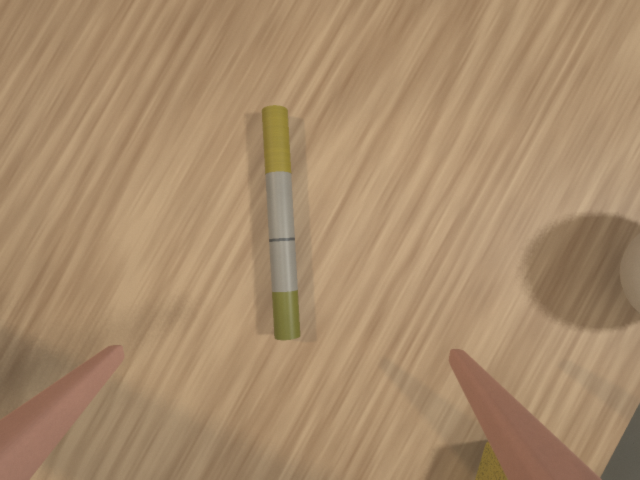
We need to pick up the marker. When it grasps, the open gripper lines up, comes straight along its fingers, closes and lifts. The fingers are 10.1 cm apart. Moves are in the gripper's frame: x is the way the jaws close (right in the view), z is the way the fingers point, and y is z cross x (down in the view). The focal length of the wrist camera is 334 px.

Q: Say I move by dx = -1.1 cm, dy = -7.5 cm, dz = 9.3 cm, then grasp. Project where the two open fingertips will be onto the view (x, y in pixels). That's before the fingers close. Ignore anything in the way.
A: [179, 108] and [380, 110]

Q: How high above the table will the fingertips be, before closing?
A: 4.8 cm

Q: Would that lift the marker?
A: No

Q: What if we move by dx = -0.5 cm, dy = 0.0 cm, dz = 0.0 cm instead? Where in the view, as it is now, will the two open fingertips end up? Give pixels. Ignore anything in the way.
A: [106, 351] and [431, 355]

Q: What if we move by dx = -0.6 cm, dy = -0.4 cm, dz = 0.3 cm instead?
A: [109, 333] and [428, 337]

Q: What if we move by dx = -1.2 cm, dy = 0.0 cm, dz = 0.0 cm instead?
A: [86, 351] and [411, 355]
